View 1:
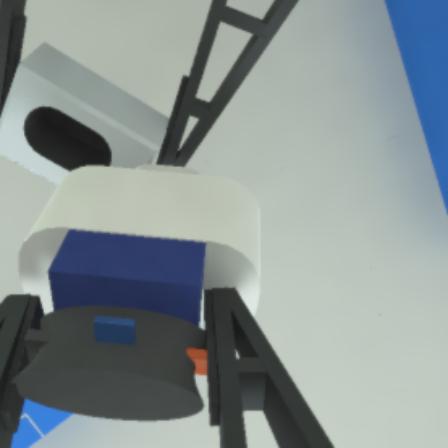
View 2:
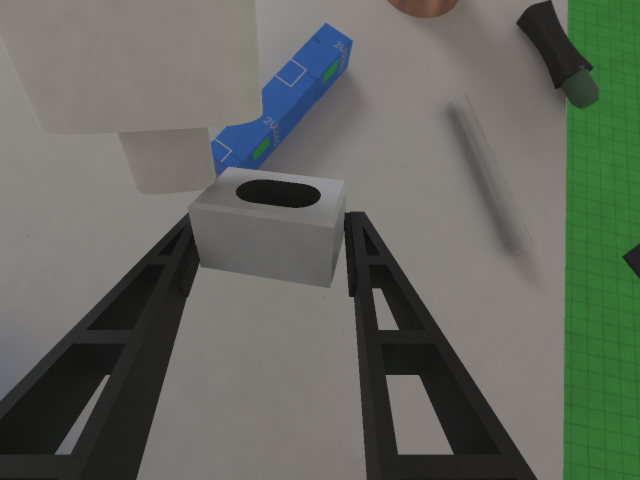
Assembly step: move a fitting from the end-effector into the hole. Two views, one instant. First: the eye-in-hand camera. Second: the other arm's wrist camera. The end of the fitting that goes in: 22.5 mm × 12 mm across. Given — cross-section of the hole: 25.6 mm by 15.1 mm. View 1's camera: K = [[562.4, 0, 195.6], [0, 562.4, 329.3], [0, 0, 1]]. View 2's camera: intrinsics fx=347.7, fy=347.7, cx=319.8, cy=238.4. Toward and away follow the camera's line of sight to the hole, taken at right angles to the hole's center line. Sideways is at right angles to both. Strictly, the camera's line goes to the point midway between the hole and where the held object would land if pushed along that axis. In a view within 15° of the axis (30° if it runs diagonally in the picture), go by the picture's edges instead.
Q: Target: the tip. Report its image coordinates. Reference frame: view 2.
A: [176, 183]

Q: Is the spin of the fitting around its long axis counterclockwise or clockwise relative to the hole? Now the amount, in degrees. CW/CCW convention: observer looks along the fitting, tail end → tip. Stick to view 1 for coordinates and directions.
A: Counterclockwise, 27°

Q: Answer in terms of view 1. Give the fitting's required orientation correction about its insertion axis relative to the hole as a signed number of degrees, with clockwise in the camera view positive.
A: 27°

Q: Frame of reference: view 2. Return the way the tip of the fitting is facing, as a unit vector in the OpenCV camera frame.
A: [-0.03, 0.81, 0.58]

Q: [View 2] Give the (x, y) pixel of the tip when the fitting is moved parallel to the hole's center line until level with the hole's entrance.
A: [178, 188]

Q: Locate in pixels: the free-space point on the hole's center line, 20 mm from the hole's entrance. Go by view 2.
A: [275, 125]

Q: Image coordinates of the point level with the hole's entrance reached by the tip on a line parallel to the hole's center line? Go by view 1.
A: [168, 181]

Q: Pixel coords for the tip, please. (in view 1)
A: [168, 184]

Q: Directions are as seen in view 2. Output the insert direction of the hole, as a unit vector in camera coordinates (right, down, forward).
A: [-0.03, 0.81, 0.58]

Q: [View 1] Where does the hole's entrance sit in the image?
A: [68, 144]

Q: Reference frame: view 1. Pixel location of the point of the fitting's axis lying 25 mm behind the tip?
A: [155, 229]

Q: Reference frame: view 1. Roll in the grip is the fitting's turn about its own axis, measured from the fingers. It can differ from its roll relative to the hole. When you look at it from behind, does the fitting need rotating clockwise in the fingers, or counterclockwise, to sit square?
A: counterclockwise

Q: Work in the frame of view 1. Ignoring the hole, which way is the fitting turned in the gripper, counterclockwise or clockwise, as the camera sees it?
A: It's turned clockwise in the gripper.

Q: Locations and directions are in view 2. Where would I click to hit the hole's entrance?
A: [278, 192]

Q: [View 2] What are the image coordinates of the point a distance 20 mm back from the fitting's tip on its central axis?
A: [160, 114]

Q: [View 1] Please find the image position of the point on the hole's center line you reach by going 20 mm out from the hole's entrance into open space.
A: [46, 175]

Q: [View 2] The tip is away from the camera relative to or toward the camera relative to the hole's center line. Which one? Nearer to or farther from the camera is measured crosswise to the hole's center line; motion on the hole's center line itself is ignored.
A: Away

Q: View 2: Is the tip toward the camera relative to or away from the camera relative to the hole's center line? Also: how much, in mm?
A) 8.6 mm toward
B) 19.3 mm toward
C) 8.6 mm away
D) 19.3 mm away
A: C

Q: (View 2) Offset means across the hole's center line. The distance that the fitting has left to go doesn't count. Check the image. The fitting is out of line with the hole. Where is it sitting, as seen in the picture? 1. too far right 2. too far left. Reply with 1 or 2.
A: 2

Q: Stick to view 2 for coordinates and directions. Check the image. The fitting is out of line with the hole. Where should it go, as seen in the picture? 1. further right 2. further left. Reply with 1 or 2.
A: 1
